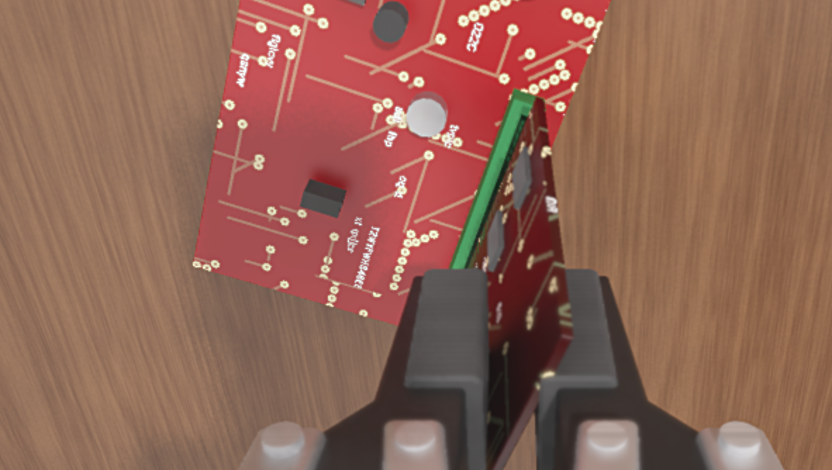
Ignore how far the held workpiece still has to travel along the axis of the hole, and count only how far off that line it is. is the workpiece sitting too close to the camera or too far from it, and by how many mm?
too close to the camera, 7.5 mm
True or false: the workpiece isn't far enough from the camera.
True
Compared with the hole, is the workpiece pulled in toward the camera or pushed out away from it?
Pulled in
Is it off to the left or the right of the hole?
right
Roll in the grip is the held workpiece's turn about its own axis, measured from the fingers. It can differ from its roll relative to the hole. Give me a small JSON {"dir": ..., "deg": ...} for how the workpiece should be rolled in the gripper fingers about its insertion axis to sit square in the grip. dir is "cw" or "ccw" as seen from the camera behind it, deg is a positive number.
{"dir": "ccw", "deg": 19}
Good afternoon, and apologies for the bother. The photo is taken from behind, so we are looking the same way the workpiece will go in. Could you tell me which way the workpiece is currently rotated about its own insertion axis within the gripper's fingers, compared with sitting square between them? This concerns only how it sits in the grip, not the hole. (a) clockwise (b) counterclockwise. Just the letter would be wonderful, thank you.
a
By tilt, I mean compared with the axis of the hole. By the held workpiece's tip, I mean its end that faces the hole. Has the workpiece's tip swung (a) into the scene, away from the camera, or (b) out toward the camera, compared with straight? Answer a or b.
b
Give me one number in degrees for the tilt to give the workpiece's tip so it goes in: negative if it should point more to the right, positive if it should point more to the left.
-2°
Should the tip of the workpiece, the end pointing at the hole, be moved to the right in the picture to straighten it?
Yes
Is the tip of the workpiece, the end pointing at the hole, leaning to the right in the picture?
No
